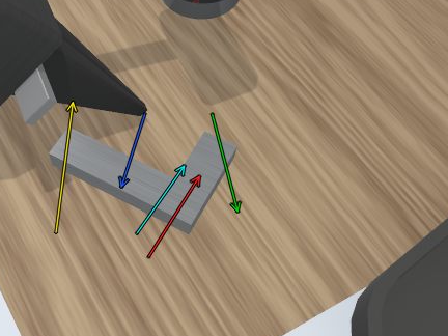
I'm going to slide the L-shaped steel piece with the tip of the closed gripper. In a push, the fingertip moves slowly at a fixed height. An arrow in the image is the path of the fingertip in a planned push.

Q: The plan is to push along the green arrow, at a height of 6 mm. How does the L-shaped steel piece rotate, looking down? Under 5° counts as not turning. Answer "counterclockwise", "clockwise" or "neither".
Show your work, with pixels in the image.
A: The push goes from (212, 114) to (237, 211).
In the image, it goes mostly down.
The center of mass is at (149, 176).
The push's line passes right of the center of mass.
Pushing down, right of the center of mass, turns it clockwise.
Answer: clockwise
